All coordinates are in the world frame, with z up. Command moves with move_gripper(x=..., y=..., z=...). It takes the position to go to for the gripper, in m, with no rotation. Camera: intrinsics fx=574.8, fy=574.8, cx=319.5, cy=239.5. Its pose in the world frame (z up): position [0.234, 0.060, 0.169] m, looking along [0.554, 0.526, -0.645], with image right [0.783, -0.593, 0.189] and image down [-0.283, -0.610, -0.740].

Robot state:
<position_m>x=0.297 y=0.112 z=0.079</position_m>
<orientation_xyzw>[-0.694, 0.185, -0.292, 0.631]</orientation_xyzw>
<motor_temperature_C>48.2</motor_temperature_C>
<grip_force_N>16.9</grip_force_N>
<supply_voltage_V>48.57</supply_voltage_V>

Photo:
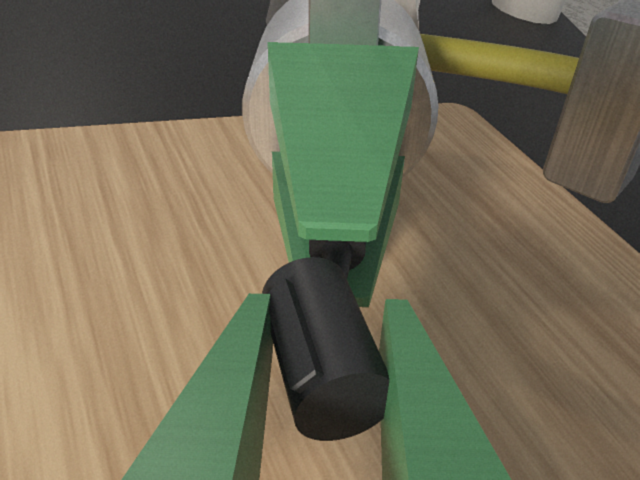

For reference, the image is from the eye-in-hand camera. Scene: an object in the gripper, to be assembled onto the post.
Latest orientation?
[-0.694, 0.185, -0.292, 0.631]
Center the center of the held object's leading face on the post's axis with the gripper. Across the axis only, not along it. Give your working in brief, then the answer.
Now at x=0.297 y=0.112 z=0.079
Move by x=0.005 y=-0.004 z=0.001
x: 0.297 + 0.005 = 0.302
y: 0.112 - 0.004 = 0.108
z: 0.079 + 0.001 = 0.080
So: move_gripper(x=0.302, y=0.108, z=0.080)
